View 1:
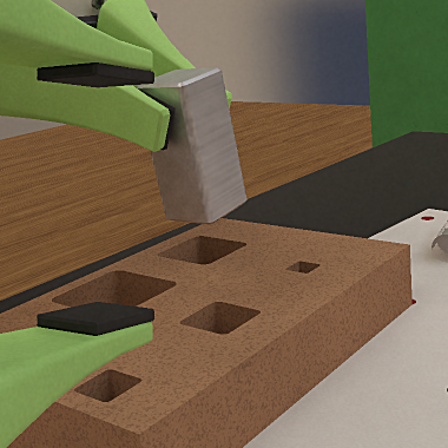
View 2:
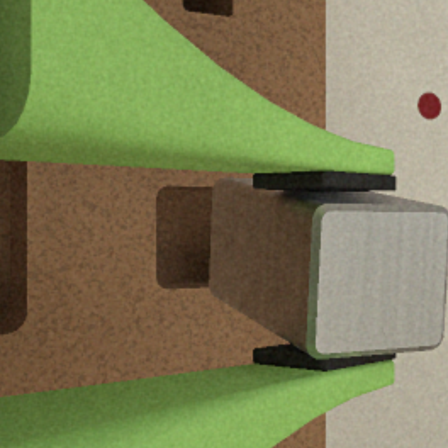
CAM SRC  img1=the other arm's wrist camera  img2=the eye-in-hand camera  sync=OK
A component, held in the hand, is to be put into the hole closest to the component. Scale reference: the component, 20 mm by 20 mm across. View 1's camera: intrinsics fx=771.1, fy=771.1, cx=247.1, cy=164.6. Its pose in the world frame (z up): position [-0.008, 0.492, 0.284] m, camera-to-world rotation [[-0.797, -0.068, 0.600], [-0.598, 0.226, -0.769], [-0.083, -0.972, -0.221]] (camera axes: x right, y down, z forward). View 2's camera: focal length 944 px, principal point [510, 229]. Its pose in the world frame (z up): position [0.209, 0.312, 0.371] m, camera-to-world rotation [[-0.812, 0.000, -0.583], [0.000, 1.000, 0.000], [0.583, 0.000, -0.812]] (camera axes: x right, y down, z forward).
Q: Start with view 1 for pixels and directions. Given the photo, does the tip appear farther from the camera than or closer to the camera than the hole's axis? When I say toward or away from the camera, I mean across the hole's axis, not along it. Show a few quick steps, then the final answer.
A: View 1: tip at [207, 210], hole at [220, 317]
View 2: tip at [268, 237], hole at [208, 237]
Let g be the gap along the axis, d the offset away from view 1's camera, and s the offset to the right in view 1
s ≈ -0.9 mm
In view 1 it looks 33.6 mm out along the axis: 0.92 g + 0.4 d = 33.6
In view 2 it looks 9.7 mm out along the axis: 0.31 g - 0.65 d + 0.7 s = 9.7
Solving: g = 36.0 mm, d = 1.3 mm
=> Farther
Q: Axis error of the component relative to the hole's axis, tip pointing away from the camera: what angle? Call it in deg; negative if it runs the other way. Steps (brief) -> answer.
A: If it were straight, the component would be seen about 74° from end-on
It's seen about 70° from end-on
Its rear end leans 74 - 70 = 4° closer to the camera, so its tip points farther from the camera
=> 4
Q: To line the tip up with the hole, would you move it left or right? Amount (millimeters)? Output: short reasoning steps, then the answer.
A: Tip at [207, 210], hole at [220, 317]
Gap along the axis ≈ 36.2 mm
Pushed straight in, it lands at [217, 316]
Its miss has a component of 2.9 px left
Scale that way ≈ 3.04 px/mm
Offset = 2.9 / 3.04 = 1.0 mm
=> Right, 1.0 mm
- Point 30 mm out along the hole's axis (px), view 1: [211, 230]
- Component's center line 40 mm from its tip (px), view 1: [181, 89]
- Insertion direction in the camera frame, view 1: [0.08, 0.97, 0.22]
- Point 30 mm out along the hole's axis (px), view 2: [263, 238]
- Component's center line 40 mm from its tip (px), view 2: [370, 275]
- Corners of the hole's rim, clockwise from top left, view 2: [156, 185], [257, 188], [257, 285], [156, 289]
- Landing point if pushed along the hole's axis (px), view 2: [201, 236]
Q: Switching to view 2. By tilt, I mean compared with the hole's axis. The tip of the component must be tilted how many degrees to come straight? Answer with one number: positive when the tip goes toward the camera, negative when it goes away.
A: +2°
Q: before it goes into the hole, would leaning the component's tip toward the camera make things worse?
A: no
